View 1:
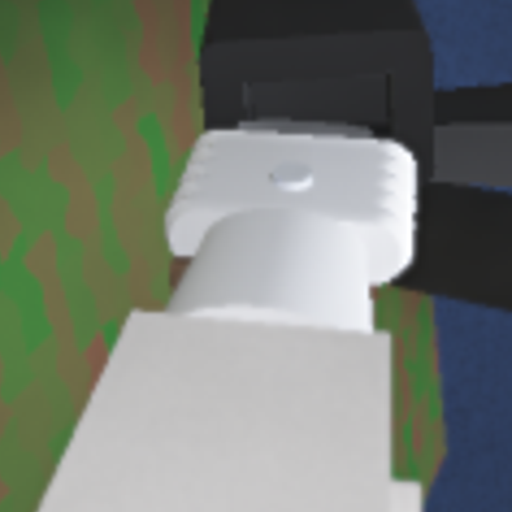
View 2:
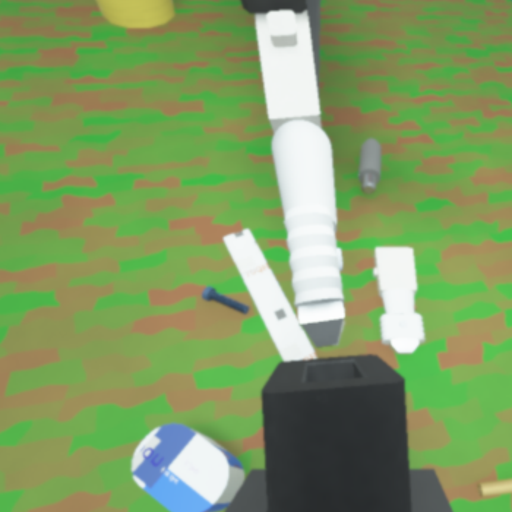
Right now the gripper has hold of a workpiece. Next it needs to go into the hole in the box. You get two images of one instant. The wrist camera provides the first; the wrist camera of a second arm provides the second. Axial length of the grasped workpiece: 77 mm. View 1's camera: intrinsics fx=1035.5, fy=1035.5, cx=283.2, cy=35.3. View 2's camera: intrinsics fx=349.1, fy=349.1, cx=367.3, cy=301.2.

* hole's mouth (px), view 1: (321, 115)
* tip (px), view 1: (309, 135)
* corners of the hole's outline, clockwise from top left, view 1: (247, 84), (390, 75), (393, 146), (253, 154)
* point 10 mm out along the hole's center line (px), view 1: (324, 148)
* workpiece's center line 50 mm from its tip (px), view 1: (247, 417)
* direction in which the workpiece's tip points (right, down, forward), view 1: [0.13, -0.41, 0.90]
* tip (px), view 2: (327, 345)
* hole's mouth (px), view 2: (332, 369)
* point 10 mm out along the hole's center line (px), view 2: (329, 319)
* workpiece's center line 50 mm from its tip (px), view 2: (298, 123)
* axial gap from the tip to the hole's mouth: 4 mm
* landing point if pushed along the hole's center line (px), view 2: (328, 367)
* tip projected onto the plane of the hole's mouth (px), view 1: (308, 121)

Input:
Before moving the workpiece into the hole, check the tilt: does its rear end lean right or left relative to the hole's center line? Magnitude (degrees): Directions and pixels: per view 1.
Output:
left, 8 deg

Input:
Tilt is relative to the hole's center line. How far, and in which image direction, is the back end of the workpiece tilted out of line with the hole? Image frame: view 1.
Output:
8° to the left

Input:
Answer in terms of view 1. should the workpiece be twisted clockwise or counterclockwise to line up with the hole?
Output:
counterclockwise

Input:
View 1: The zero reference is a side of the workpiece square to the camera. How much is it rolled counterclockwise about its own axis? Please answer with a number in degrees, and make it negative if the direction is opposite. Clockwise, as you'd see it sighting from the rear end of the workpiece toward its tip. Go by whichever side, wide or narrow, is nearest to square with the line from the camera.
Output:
+10

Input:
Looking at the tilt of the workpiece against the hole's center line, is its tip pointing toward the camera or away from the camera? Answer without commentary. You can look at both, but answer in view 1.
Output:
toward

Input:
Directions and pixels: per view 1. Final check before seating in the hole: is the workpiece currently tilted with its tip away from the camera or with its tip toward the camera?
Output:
It is tilted with its tip 4° toward the camera.

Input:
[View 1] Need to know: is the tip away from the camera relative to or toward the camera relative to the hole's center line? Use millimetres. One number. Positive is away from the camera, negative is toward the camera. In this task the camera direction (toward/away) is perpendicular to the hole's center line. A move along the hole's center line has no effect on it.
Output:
+1
